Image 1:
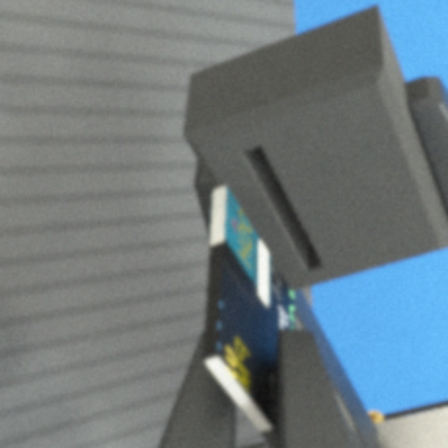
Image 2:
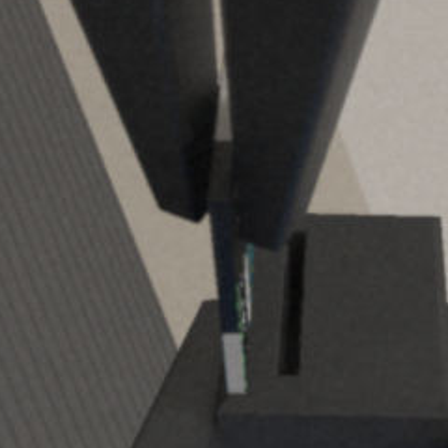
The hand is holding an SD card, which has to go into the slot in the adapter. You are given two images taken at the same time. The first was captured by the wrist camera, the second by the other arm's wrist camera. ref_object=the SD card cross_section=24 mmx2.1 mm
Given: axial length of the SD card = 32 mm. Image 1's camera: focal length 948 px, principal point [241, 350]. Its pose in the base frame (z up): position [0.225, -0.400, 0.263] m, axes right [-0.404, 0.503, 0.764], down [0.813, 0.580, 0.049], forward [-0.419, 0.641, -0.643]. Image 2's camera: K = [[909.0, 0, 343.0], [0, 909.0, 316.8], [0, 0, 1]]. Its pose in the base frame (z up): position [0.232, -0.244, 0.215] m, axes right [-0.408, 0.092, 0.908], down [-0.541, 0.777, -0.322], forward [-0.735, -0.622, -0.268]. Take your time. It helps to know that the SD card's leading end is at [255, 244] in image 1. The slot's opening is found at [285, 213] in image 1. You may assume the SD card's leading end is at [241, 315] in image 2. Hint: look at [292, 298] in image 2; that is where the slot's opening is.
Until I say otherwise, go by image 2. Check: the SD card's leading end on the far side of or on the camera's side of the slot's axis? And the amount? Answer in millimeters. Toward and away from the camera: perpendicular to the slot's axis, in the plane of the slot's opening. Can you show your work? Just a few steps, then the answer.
Image 2: leading end at [241, 315], slot at [292, 298]
Image 1: leading end at [255, 244], slot at [285, 213]
Let g be the gap along the axis, d the offset away from image 2's camera, and s the offset to the right in image 2
s ≈ -6.6 mm
In image 2 it looks -2.0 mm out along the axis: 0.64 g + 0.77 d + 0.03 s = -2.0
In image 1 it looks 4.7 mm out along the axis: 0.65 g - 0.66 d - 0.38 s = 4.7
Solving: g = 0.5 mm, d = -2.8 mm
=> Camera's side, 2.8 mm
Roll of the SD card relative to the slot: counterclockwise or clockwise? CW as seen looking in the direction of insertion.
Counterclockwise
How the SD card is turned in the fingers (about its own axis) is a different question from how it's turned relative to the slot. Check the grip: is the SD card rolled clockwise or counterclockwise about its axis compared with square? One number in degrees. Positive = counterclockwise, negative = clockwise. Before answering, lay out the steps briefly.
Across its leading end, its midline runs from [233, 315] to [249, 315]
Square in the fingers, that would run from [234, 312] to [248, 318]
So it's rolled about 26° counterclockwise
=> 26
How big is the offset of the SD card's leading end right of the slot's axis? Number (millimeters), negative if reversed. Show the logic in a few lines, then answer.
Leading end at [241, 315], slot at [292, 298]
Gap along the axis ≈ 0.5 mm
Pushed straight in, it lands at [241, 318]
Its miss has a component of 51.5 px left
Scale that way ≈ 7.76 px/mm
Offset = 51.5 / 7.76 = 6.6 mm
=> -6.6
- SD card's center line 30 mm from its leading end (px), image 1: [253, 401]
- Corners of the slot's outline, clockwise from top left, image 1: [243, 152], [260, 147], [322, 266], [307, 271]
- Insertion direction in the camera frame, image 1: [0.04, -0.76, 0.65]
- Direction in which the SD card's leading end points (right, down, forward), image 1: [0.02, -0.75, 0.66]
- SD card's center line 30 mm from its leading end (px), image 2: [227, 131]
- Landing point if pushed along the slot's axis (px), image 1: [255, 241]
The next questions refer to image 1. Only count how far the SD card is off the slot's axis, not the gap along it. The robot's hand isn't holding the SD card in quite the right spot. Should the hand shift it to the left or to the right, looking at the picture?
It should shift it to the right.
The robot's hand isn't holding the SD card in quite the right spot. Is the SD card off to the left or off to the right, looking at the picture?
It's off to the left.
